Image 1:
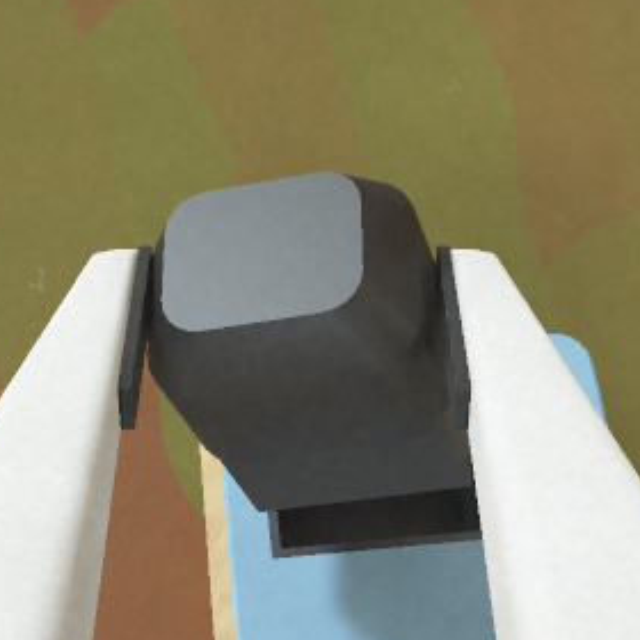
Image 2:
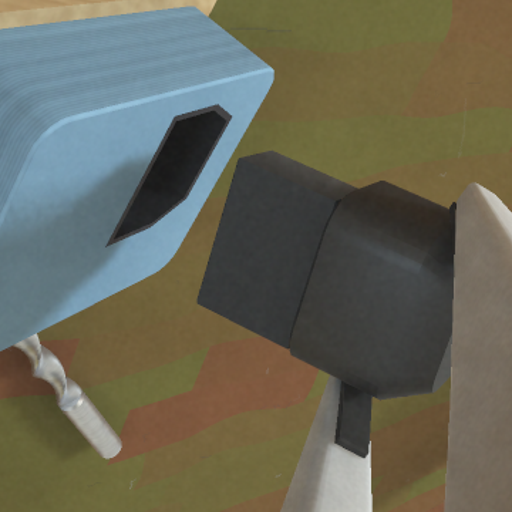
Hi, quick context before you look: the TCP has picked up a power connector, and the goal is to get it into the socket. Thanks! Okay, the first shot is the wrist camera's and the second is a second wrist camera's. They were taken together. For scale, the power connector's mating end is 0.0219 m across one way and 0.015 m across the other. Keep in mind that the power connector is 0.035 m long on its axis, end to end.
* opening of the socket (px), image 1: [374, 476]
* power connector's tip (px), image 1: [362, 433]
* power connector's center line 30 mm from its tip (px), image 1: [278, 281]
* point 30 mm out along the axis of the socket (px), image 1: [387, 331]
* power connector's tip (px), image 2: [244, 221]
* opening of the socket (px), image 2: [175, 170]
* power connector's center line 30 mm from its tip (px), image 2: [431, 309]
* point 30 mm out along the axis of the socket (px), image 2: [329, 299]
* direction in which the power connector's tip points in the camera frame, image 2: [-0.88, -0.38, 0.28]
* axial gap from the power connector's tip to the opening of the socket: 13.8 mm
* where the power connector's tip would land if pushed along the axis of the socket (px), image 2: [173, 162]
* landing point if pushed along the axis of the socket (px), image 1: [357, 493]
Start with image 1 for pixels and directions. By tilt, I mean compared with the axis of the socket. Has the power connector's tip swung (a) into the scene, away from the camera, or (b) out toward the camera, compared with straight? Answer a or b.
a
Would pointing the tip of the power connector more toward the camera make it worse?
No
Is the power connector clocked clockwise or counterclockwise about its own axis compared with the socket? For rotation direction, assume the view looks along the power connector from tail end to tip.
clockwise
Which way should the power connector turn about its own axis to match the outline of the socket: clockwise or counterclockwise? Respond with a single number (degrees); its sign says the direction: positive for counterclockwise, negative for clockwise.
5.7
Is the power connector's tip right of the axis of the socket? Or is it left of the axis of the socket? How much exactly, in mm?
left, 1.7 mm
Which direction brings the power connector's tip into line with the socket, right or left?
right
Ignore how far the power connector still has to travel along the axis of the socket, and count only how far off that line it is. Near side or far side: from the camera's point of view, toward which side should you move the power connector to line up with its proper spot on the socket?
Far side
